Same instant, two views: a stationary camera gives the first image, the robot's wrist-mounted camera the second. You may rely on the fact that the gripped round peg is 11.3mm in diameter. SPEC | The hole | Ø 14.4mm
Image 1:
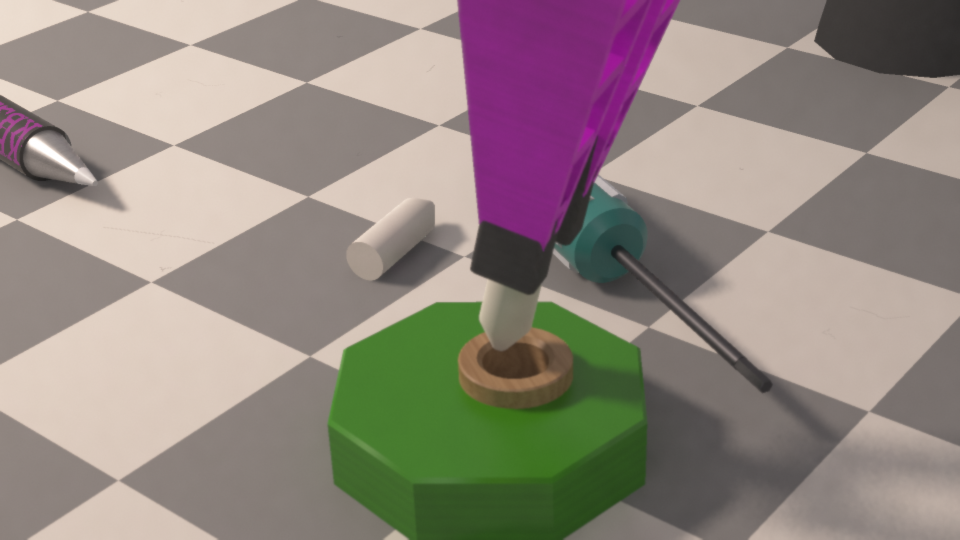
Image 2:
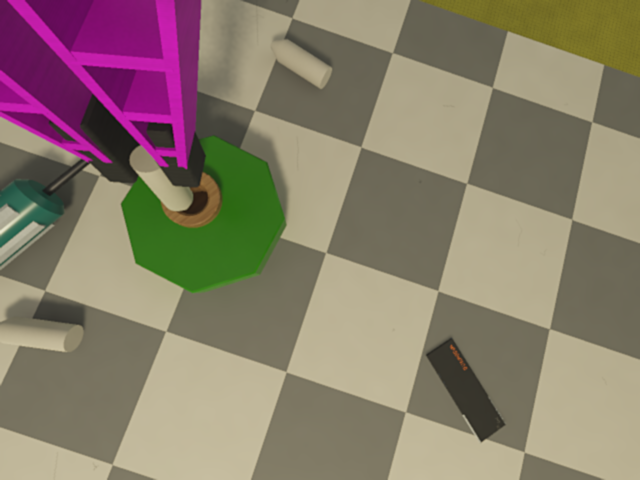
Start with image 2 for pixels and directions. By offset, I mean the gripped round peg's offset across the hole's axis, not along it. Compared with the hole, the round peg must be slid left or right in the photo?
Right

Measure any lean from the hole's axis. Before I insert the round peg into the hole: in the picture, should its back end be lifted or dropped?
Dropped

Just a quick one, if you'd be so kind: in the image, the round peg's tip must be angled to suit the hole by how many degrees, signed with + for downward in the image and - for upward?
-13°

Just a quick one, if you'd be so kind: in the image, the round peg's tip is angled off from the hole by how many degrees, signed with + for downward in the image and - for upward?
+13°

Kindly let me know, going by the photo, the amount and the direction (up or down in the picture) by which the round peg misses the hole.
Down, 4 mm
